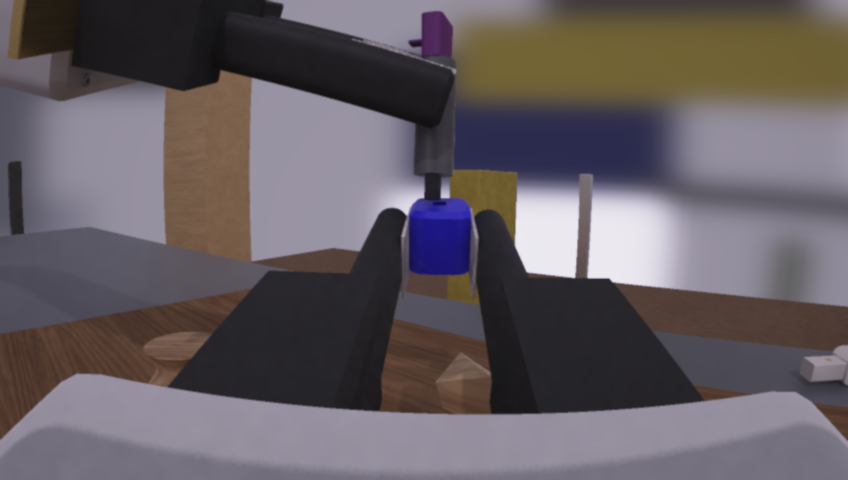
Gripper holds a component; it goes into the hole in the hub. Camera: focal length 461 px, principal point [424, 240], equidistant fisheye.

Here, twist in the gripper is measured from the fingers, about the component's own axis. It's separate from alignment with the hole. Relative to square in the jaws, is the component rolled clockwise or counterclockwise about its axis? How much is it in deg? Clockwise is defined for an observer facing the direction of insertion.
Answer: Hard to tell from this view: somewhere between 42.0 deg clockwise and 14.0 deg clockwise. A closer look or another angle would help.
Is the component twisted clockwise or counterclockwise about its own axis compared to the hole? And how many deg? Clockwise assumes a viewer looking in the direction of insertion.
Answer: Can't tell exactly from this view: probably between 35.0 deg clockwise and 7.0 deg clockwise. I'd look again from closer, or from another side.
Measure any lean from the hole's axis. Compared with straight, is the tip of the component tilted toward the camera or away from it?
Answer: The tip is tilted 15.7° toward the camera.
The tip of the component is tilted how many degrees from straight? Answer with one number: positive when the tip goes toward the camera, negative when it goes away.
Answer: +15.7°
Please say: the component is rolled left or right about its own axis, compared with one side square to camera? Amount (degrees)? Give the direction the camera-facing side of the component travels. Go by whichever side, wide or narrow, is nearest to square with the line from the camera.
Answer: Can't tell exactly from this view: probably between 32.0 deg left and 4.0 deg left. I'd look again from closer, or from another side.
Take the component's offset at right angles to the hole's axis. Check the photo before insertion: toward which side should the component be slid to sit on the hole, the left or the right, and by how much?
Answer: The right, 2 mm
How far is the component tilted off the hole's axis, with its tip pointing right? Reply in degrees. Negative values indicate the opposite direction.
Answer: -0.8
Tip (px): [432, 200]
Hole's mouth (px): [439, 203]
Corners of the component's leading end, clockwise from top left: [423, 199], [435, 199], [440, 200], [429, 200]
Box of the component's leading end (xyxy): [423, 199, 440, 200]
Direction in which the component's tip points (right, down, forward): [-0.03, 1.00, 0.03]
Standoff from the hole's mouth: 0.001 m
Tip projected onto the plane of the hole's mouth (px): [432, 204]
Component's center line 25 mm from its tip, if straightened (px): [433, 119]
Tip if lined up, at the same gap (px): [439, 198]
